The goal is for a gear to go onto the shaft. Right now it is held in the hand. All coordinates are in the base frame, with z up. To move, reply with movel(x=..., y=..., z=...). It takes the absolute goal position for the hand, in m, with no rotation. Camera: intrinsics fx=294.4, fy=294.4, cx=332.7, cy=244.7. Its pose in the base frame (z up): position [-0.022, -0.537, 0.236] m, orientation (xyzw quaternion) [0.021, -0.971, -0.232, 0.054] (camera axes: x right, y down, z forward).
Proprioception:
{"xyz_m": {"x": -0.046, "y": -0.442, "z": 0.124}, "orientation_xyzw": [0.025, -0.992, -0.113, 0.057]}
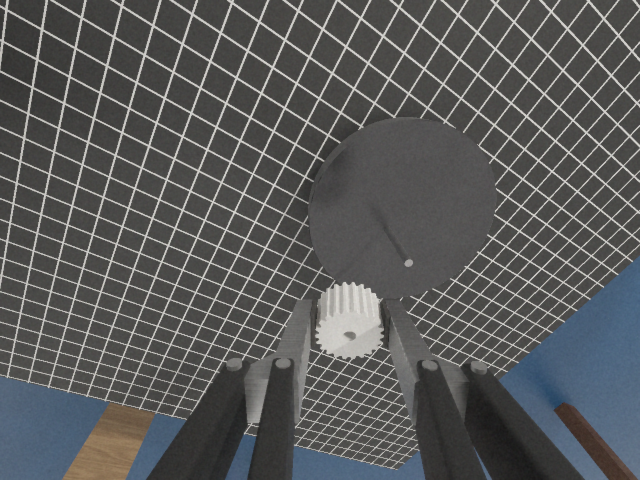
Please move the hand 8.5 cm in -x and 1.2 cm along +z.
movel(x=-0.131, y=-0.442, z=0.136)

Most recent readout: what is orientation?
[0.025, -0.992, -0.113, 0.057]
